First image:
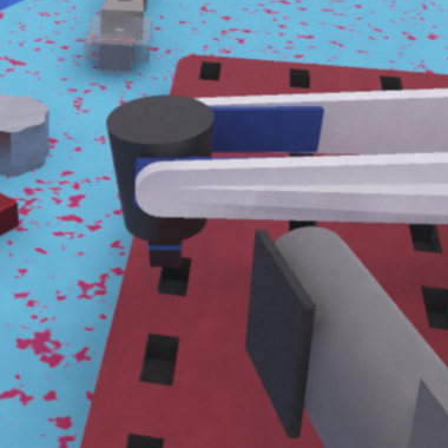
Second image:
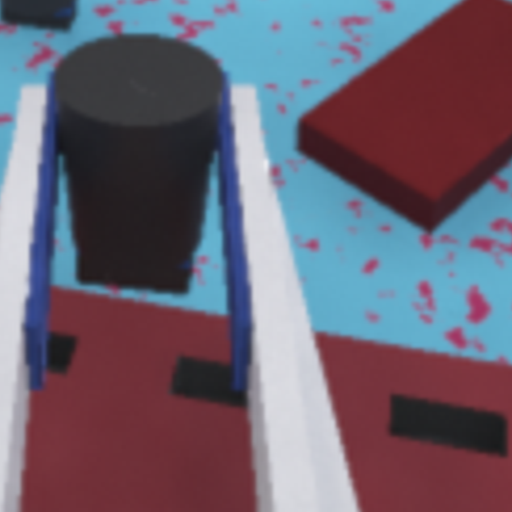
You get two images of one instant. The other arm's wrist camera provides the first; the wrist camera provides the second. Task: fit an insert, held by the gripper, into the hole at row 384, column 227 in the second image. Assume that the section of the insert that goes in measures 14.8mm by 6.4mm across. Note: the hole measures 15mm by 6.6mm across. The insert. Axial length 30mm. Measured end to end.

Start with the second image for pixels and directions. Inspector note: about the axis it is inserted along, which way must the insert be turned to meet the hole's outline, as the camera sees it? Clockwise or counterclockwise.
clockwise

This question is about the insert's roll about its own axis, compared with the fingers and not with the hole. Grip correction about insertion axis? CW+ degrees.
-9°

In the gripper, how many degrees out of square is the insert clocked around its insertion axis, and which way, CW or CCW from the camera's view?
9° CW

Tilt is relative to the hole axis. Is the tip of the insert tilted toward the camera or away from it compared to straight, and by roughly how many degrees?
Toward the camera, 6°

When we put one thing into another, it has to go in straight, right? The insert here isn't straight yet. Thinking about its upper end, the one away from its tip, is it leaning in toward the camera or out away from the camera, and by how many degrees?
Out away from the camera, 6 degrees.

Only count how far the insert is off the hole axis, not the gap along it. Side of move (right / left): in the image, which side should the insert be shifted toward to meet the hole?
Right

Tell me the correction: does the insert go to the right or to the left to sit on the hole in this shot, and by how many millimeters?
To the right, 12 millimeters

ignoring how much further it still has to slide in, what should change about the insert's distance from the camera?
make it closer

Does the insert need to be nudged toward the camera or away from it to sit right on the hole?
Toward it
